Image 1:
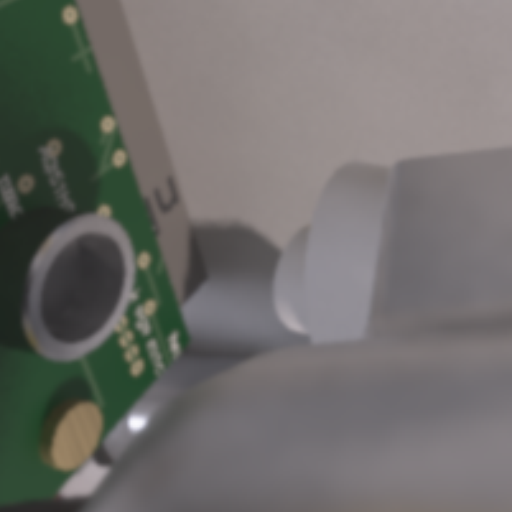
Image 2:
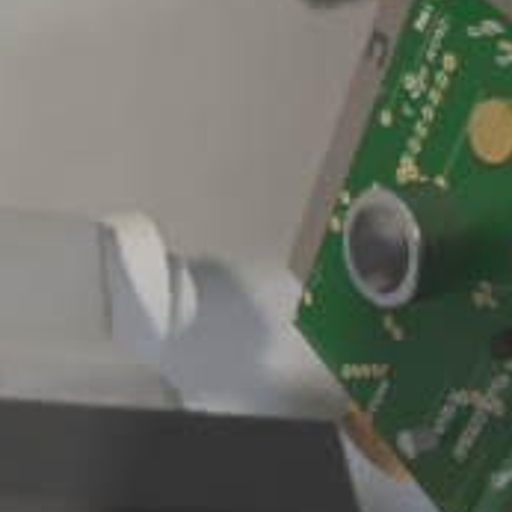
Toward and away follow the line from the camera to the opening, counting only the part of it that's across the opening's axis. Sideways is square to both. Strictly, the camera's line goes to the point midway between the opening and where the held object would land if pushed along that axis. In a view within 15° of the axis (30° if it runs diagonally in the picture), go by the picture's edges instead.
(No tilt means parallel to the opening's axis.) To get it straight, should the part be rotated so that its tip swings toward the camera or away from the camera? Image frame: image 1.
Toward the camera

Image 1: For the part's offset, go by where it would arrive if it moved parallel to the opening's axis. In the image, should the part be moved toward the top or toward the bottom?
Bottom

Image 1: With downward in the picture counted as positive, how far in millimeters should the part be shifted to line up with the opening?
+4.9 mm

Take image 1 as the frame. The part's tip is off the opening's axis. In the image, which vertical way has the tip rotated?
Up

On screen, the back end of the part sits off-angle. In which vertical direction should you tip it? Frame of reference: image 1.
Up

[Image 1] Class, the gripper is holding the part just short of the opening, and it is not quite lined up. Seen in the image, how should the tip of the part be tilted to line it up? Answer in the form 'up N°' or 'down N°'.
down 4.1°
